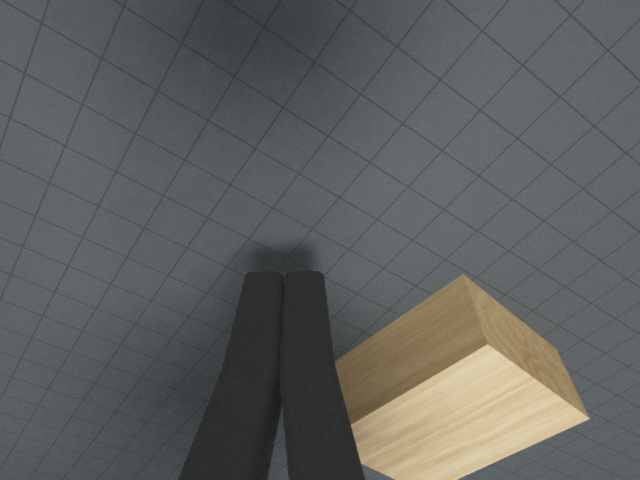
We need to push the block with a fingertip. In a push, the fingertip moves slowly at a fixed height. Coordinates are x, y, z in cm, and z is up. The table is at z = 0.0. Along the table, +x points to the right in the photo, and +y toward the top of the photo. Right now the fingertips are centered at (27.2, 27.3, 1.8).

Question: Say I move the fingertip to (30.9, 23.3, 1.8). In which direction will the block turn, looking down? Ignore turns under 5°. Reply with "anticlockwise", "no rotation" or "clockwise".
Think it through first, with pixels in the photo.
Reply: The push goes from (285, 297) to (412, 385).
In the photo, it goes mostly right.
The center of mass is at (442, 394). Projected to the push's height, it's at (445, 406).
The push's line passes through the center of mass.
Pushing right, through the center of mass, slides it with almost no turn.
Answer: no rotation

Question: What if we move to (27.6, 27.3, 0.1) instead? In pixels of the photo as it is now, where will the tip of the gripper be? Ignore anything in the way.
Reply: (302, 255)
